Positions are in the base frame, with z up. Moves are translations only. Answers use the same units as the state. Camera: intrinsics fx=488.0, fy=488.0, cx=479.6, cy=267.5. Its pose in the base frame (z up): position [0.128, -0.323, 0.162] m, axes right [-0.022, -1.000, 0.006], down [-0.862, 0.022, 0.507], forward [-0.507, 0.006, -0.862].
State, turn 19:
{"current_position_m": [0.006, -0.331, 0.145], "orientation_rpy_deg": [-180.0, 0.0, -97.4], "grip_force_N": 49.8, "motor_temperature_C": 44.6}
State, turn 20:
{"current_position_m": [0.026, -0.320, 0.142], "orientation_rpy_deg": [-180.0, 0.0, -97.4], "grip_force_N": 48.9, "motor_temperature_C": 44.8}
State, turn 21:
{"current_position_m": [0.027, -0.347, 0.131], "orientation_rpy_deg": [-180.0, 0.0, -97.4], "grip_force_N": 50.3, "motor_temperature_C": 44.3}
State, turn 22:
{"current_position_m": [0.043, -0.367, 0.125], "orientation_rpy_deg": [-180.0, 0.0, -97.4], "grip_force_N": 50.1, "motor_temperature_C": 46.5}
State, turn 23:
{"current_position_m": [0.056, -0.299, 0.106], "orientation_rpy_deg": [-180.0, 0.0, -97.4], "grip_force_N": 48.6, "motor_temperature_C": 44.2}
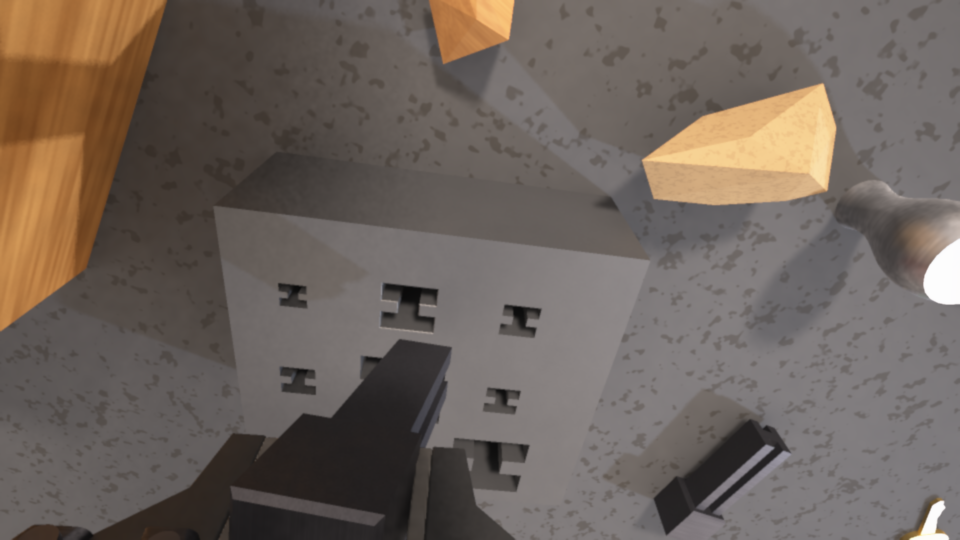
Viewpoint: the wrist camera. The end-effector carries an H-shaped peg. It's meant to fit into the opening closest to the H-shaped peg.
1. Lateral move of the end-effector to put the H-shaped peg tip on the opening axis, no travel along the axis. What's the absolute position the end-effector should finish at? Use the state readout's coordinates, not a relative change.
[0.066, -0.294, 0.106]

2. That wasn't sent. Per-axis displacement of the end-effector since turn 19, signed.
[0.050, 0.032, -0.039]

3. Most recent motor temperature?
44.2 C
